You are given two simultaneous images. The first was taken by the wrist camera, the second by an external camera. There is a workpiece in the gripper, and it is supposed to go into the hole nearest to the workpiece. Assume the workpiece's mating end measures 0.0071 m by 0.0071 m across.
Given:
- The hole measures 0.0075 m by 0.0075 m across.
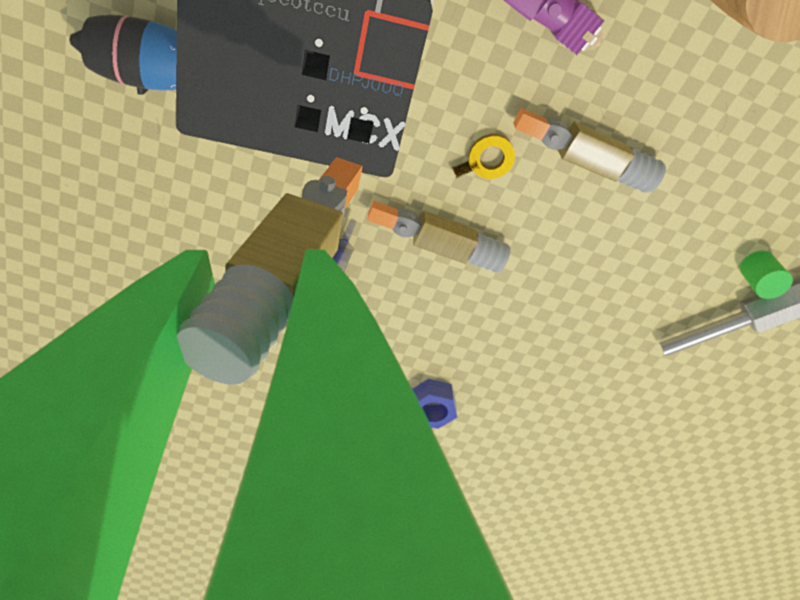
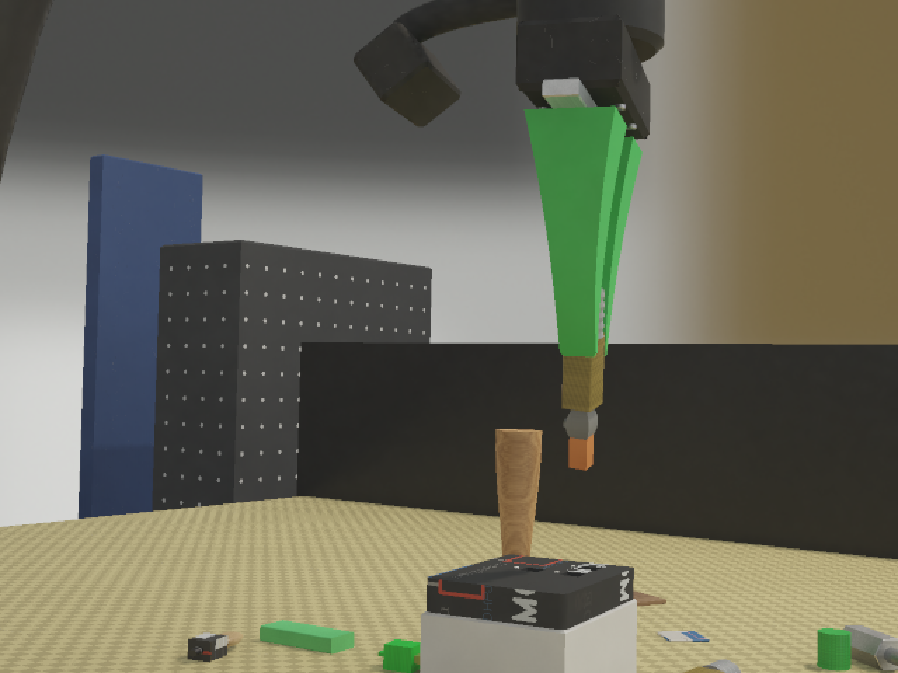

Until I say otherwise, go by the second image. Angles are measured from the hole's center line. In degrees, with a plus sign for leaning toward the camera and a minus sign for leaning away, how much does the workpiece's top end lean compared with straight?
+16°
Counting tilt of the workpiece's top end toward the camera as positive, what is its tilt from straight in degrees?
16°
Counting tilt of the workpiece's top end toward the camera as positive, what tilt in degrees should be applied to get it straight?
-16°
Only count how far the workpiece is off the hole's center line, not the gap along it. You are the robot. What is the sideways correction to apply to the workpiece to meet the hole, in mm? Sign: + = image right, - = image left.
+4.1 mm
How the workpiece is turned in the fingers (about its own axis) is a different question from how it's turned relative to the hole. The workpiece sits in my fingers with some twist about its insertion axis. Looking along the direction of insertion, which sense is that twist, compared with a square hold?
Clockwise
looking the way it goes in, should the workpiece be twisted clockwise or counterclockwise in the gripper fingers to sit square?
counterclockwise
